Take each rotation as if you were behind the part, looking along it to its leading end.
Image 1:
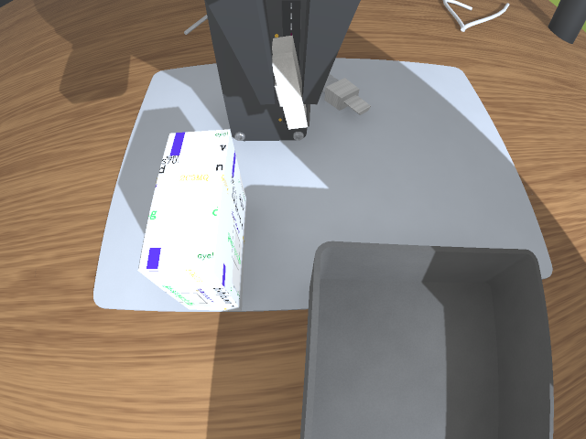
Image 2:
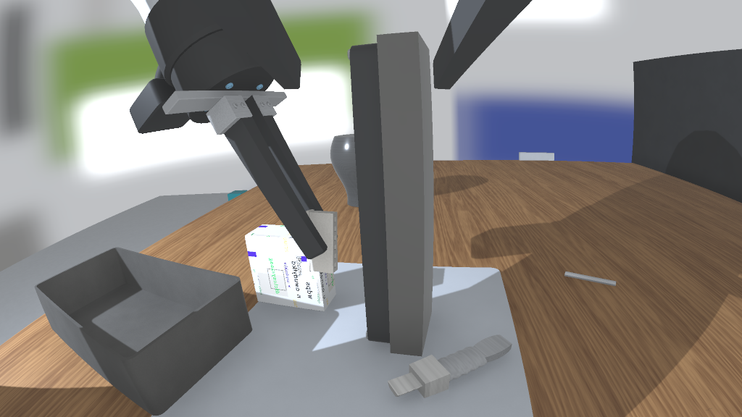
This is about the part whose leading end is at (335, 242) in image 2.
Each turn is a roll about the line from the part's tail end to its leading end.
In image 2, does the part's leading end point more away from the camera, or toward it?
Toward
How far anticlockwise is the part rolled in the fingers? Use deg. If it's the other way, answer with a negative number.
10
